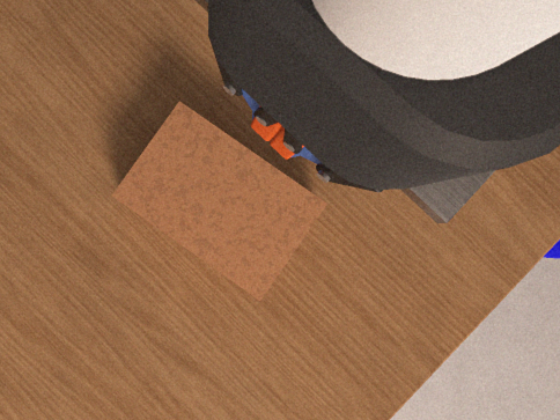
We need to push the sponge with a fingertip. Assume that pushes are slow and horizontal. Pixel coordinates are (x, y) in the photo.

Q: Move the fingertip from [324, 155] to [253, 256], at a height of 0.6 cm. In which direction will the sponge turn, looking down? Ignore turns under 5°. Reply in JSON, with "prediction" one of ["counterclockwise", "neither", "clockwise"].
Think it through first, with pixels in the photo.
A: In the photo, it goes mostly down.
The center of mass is at [218, 201].
The push's line passes right of the center of mass.
Pushing down, right of the center of mass, turns it clockwise.
Answer: {"prediction": "clockwise"}
